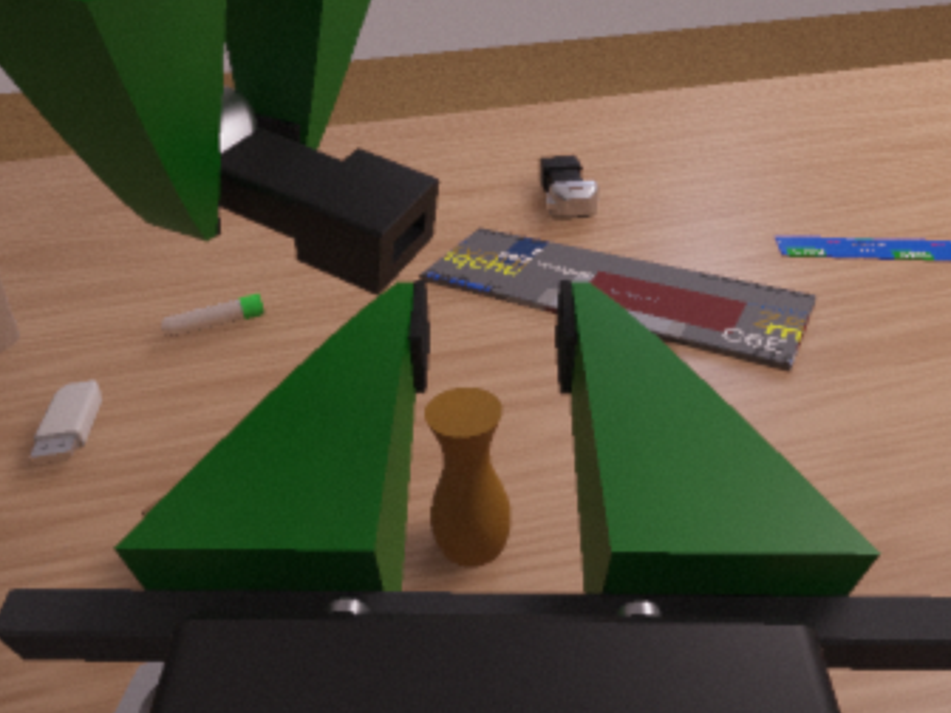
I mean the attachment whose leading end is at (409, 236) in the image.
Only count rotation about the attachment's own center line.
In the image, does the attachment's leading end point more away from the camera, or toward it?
toward
